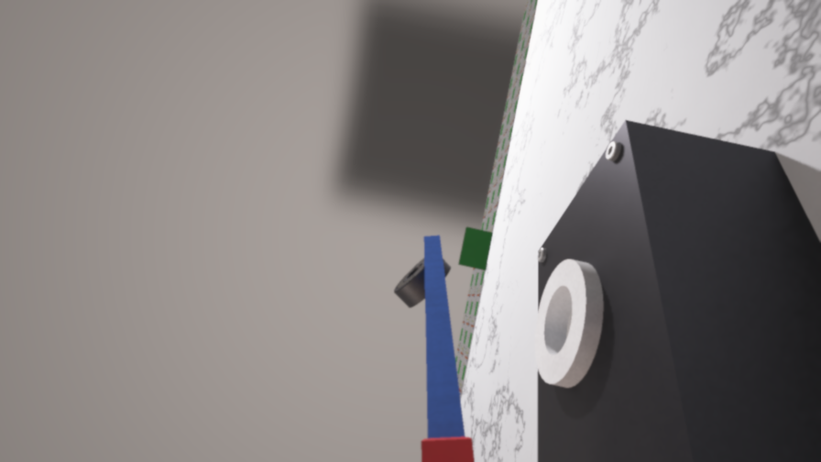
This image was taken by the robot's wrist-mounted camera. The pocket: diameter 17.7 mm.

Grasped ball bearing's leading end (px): (429, 286)
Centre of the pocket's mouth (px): (557, 319)
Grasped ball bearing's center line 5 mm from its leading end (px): (417, 274)
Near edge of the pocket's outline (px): (571, 323)
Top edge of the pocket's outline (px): (563, 285)
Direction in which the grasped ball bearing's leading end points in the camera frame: [0.69, 0.72, 0.06]
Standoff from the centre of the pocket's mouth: 33 mm
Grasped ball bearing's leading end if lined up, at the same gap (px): (431, 291)
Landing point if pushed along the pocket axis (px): (540, 311)
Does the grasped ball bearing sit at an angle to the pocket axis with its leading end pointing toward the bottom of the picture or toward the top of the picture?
Down
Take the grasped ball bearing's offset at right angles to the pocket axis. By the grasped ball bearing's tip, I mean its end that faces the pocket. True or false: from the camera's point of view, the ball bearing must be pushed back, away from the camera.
False
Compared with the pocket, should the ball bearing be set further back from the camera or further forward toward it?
Further forward
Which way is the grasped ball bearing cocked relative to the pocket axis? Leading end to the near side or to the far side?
Far side
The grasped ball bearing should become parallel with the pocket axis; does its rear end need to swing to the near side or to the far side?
Far side
